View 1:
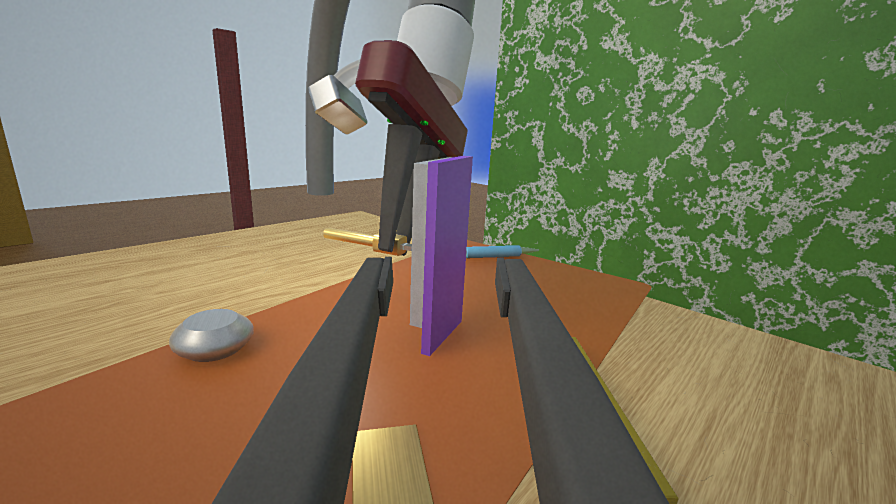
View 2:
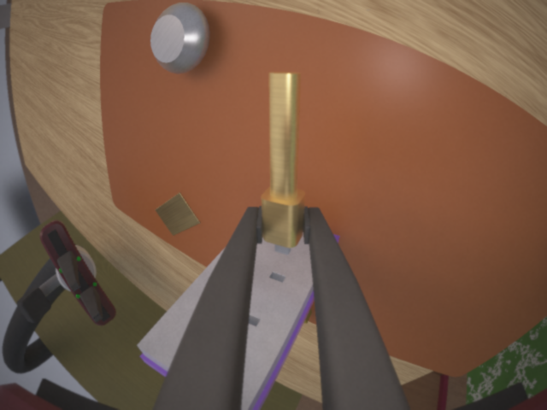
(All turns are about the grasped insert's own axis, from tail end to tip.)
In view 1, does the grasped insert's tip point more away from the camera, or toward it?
Toward
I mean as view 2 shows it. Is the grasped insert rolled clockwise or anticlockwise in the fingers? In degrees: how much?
Clockwise, 22 degrees
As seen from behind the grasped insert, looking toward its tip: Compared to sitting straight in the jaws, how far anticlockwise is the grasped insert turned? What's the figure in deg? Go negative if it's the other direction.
-22
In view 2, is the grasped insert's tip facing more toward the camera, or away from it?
Away
